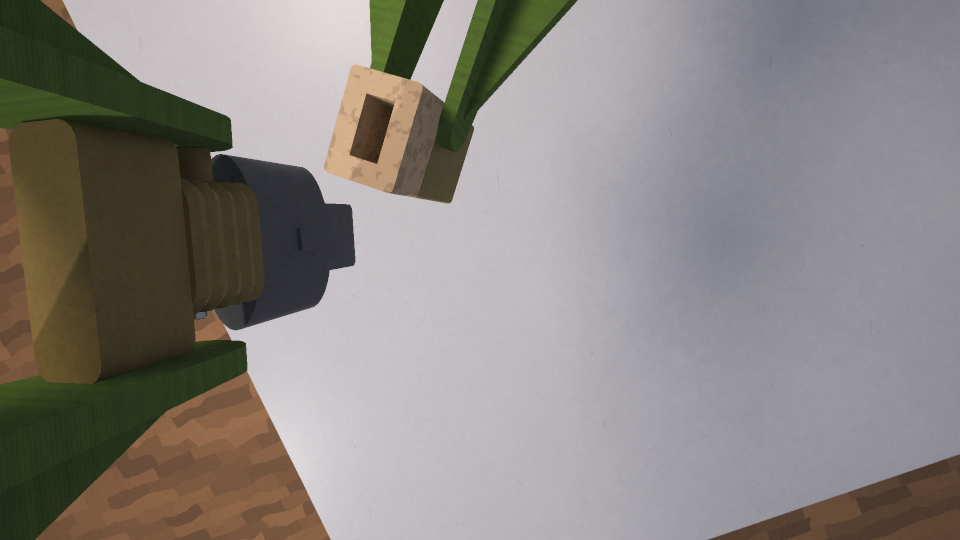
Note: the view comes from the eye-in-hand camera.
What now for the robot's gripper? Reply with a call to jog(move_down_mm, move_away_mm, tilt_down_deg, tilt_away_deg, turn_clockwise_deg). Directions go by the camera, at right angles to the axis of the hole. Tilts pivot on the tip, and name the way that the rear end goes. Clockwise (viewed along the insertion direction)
jog(-24.0, -2.3, -2, 0, 21)
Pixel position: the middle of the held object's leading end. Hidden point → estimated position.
(342, 235)
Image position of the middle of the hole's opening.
(371, 128)
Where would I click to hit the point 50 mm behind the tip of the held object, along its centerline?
(149, 249)
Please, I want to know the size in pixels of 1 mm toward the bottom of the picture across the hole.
4.7
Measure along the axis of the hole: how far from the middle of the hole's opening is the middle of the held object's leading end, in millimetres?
0.9 mm
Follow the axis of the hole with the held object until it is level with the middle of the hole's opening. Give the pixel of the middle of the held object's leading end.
(344, 235)
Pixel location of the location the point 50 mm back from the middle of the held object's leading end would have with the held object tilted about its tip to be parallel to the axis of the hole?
(150, 238)
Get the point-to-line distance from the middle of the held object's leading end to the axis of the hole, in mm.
24.1 mm
